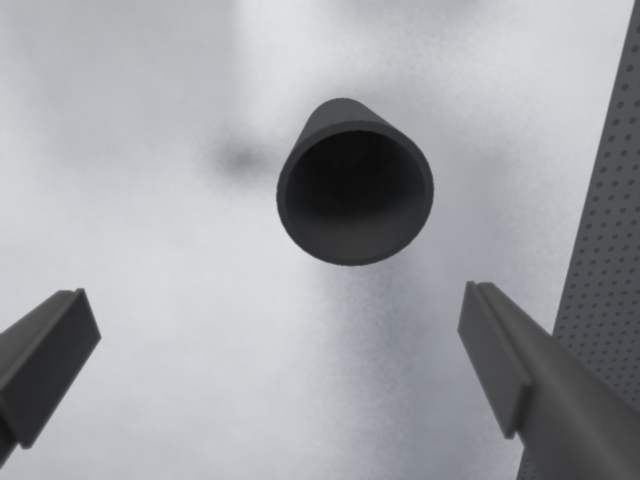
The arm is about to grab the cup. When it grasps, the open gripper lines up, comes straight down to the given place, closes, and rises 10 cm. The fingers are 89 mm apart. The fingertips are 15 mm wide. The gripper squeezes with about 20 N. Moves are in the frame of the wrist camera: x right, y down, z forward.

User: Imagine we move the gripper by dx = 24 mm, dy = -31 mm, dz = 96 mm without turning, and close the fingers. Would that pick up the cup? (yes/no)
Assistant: yes

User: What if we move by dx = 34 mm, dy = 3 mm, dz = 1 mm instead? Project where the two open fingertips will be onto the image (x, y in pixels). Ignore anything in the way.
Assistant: (234, 322) and (595, 315)

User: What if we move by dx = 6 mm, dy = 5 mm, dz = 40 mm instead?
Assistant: (175, 305) and (438, 301)

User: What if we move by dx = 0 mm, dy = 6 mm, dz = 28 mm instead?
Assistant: (143, 315) and (430, 310)
